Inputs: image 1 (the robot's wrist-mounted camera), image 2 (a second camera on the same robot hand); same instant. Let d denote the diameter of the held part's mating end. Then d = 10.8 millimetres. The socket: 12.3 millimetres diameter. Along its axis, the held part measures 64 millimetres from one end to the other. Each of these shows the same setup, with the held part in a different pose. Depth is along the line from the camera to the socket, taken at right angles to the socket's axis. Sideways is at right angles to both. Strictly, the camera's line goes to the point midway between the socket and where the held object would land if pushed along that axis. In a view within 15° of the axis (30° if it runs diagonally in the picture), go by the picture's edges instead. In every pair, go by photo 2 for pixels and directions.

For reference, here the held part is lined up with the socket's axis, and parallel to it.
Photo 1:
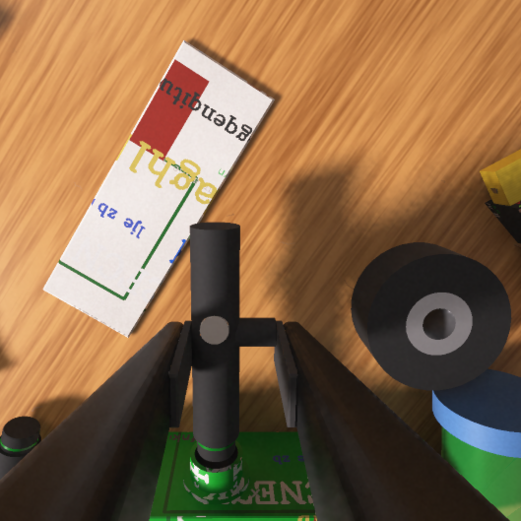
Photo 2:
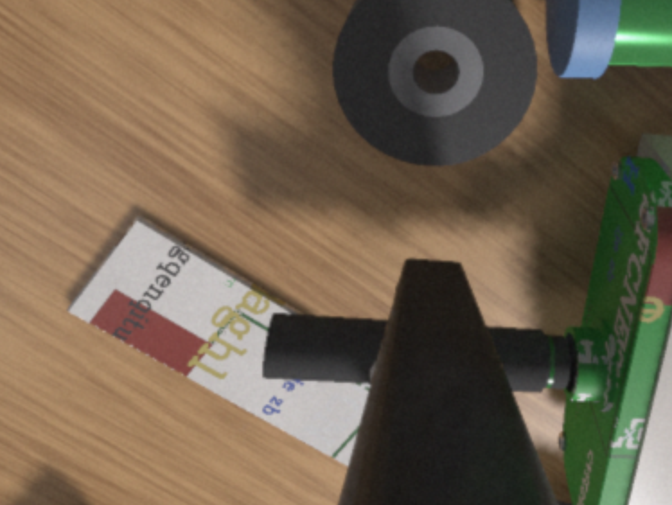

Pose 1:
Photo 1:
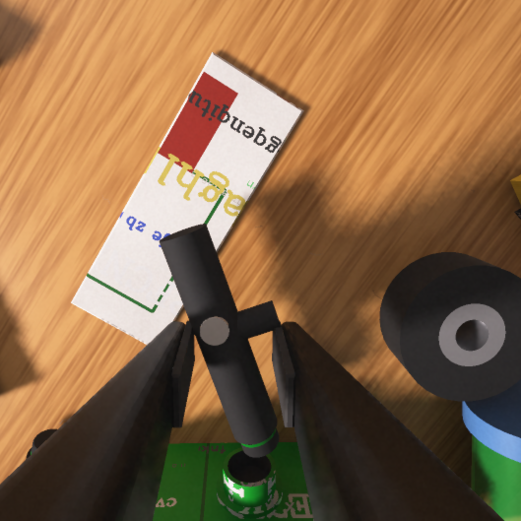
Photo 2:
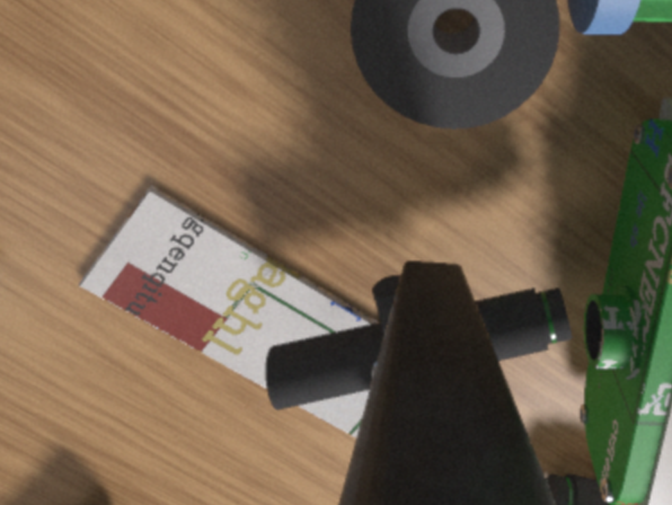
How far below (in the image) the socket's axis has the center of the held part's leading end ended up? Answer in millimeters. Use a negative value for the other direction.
-3

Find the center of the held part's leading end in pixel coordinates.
(565, 312)

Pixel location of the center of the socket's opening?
(593, 329)

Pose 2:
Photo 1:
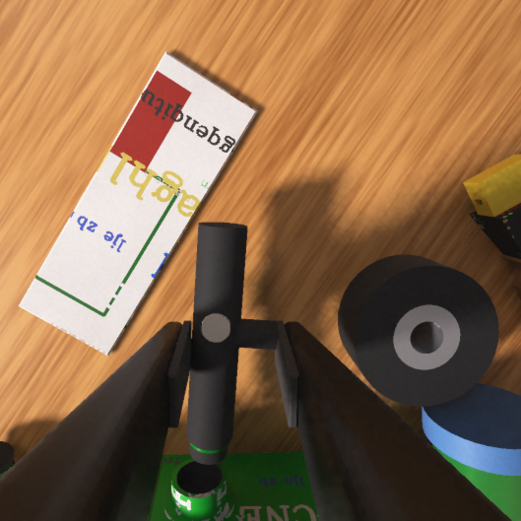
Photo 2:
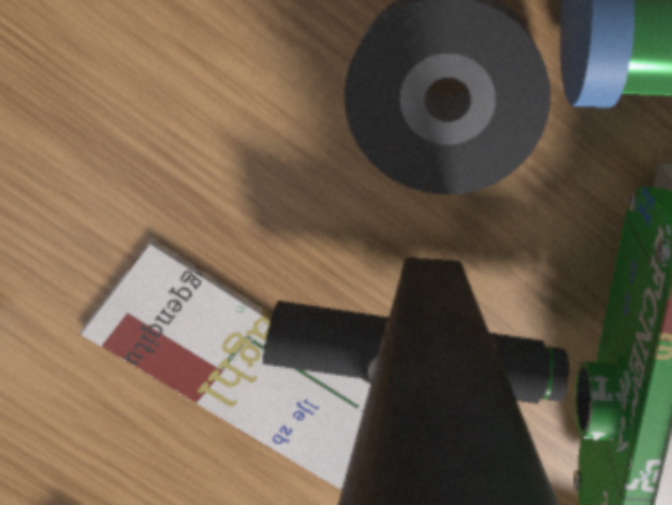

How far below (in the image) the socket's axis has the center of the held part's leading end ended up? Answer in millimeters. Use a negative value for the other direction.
-4

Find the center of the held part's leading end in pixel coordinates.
(562, 374)

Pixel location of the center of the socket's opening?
(583, 398)

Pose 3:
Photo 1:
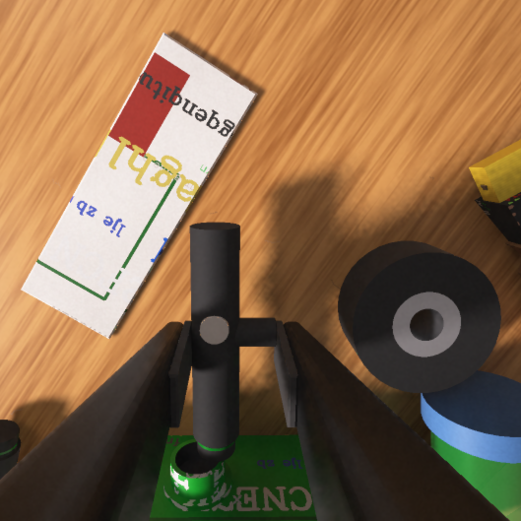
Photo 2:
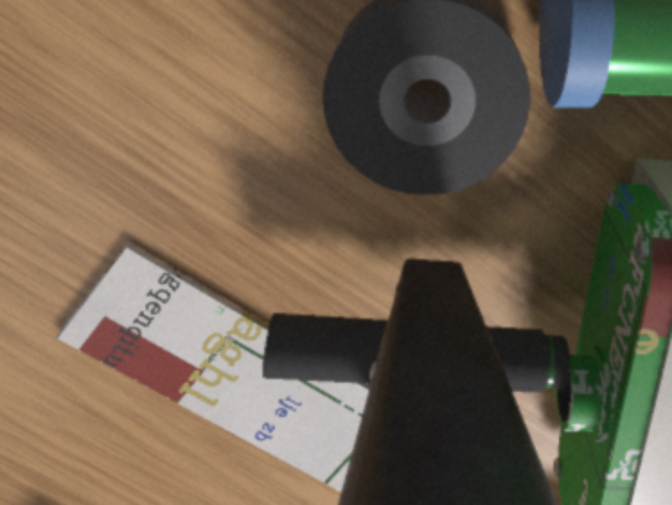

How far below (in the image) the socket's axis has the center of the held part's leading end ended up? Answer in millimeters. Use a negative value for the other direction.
-6

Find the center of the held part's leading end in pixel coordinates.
(563, 361)

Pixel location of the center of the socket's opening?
(563, 391)

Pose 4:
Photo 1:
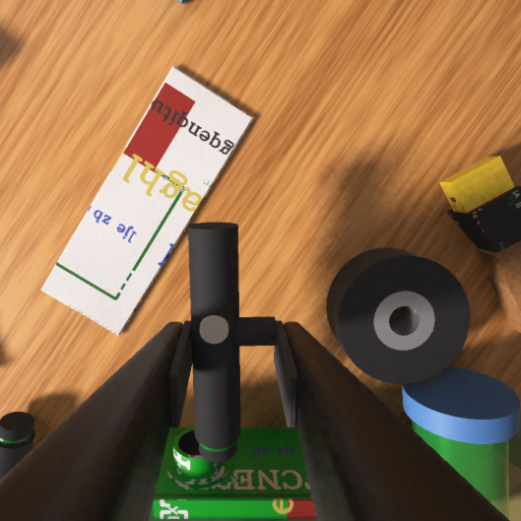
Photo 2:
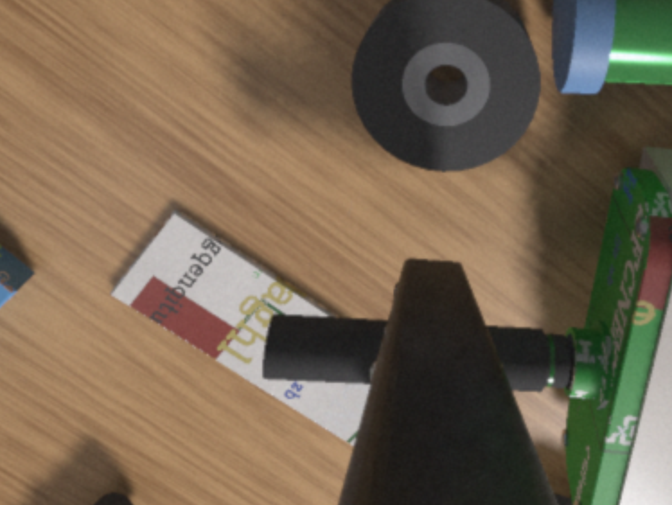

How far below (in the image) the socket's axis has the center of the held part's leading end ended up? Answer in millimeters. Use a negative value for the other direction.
0

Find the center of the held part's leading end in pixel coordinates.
(564, 360)

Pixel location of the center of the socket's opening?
(568, 360)
